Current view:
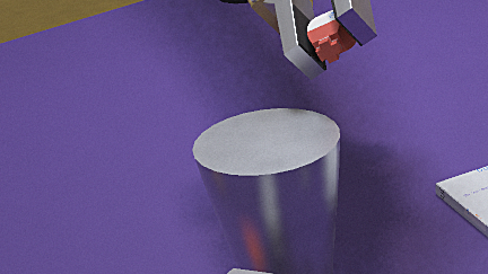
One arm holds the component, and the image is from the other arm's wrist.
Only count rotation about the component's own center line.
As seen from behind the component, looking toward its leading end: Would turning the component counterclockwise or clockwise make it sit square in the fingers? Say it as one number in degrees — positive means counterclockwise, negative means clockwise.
-10

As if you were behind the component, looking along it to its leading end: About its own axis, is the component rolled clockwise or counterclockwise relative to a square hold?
Counterclockwise

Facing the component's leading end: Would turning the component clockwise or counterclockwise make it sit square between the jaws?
Counterclockwise
